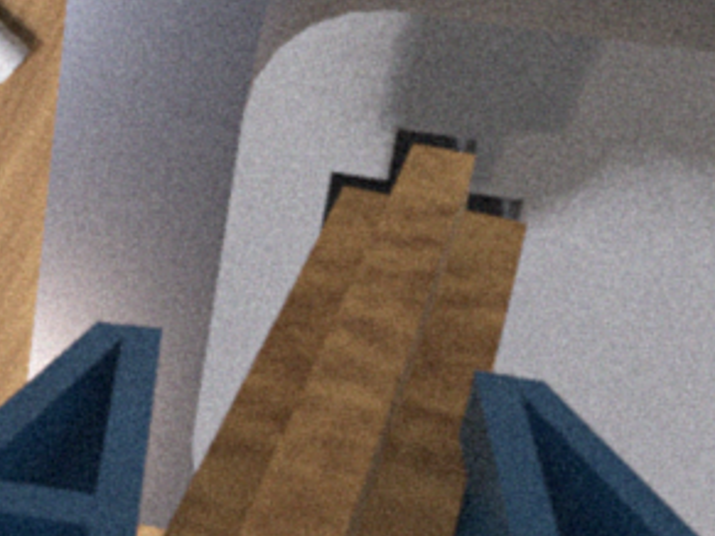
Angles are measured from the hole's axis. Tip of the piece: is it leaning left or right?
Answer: Right.

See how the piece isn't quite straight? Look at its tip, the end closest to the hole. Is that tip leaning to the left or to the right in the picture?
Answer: Right

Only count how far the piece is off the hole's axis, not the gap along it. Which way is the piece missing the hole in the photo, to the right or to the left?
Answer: It's missing it to the right.

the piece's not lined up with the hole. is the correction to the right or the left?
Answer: to the left

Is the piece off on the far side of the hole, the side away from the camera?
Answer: No
